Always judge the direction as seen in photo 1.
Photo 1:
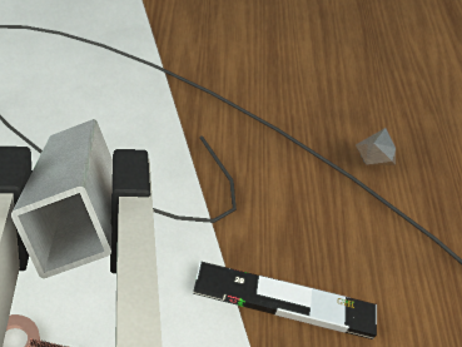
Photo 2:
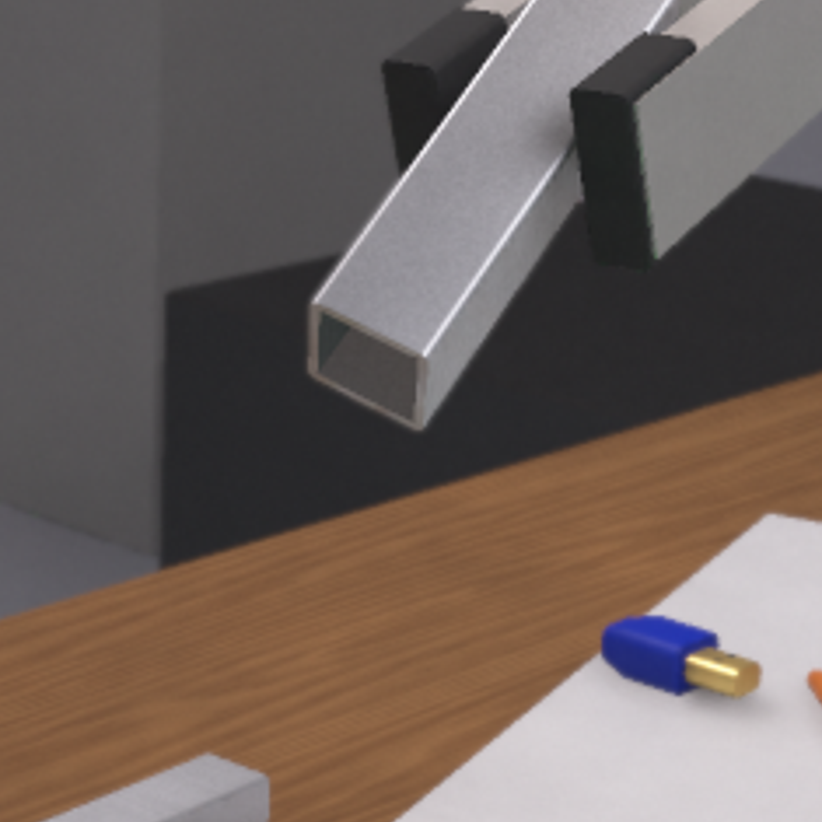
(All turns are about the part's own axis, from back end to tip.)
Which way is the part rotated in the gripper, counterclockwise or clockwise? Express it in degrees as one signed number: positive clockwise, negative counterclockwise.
-22.7

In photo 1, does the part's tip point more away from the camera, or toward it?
away
